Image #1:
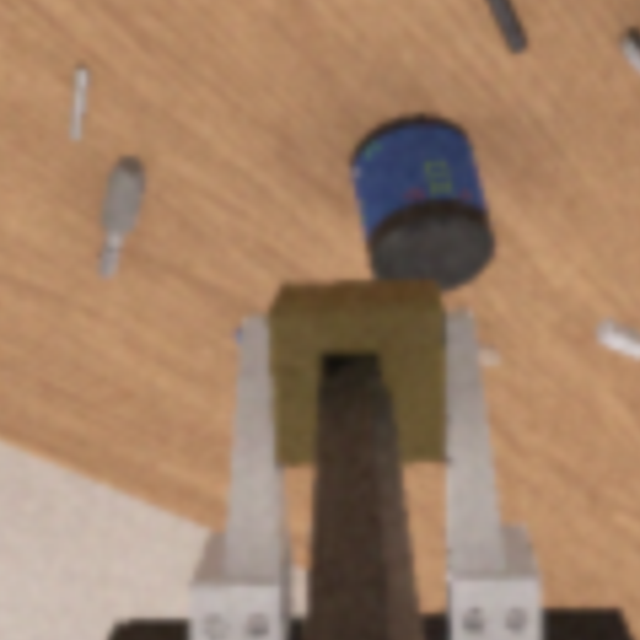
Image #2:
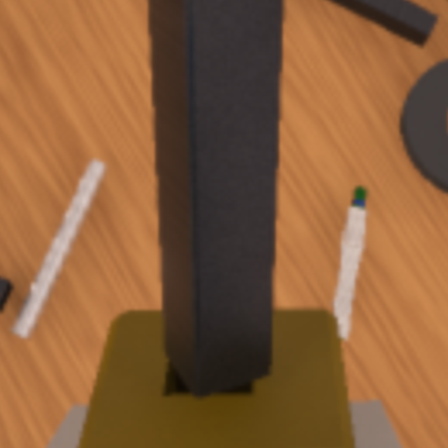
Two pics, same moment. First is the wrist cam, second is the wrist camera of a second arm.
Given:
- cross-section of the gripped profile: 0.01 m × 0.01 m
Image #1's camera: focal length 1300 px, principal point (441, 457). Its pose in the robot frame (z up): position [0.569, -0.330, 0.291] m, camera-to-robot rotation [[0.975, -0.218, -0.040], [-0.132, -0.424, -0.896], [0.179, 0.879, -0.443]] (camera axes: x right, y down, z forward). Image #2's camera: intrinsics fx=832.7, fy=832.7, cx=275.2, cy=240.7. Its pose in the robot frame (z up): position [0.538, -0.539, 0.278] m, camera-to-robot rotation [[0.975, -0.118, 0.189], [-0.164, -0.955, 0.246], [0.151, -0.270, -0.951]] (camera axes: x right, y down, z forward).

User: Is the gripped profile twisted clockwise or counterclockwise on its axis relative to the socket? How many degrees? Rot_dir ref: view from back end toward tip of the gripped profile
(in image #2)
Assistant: counterclockwise, 28°
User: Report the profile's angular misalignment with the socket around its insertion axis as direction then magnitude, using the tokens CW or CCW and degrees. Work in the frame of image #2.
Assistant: CCW 28
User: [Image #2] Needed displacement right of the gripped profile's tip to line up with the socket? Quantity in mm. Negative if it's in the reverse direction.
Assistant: -0.9
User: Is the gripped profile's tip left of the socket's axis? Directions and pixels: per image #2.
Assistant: no
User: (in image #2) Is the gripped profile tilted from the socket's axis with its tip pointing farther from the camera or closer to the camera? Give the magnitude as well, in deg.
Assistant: farther, 1°
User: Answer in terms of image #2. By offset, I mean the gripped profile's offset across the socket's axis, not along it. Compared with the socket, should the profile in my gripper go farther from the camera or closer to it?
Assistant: It should go farther from the camera.
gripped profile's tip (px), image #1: (356, 392)
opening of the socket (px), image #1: (350, 381)
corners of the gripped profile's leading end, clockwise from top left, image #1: (317, 382), (366, 354), (395, 402), (346, 429)
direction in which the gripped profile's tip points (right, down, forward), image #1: [-0.07, -0.34, 0.94]
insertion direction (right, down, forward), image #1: [-0.03, -0.33, 0.94]
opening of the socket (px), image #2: (210, 366)
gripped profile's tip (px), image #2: (217, 362)
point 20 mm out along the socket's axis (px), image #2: (201, 224)
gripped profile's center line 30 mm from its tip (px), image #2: (215, 132)
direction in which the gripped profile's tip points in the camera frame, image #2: [-0.03, 0.86, 0.52]
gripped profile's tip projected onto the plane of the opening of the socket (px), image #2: (217, 373)
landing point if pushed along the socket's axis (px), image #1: (356, 389)
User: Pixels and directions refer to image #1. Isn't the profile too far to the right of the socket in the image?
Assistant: Yes
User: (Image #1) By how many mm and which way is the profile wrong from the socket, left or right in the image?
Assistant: 1.2 mm right
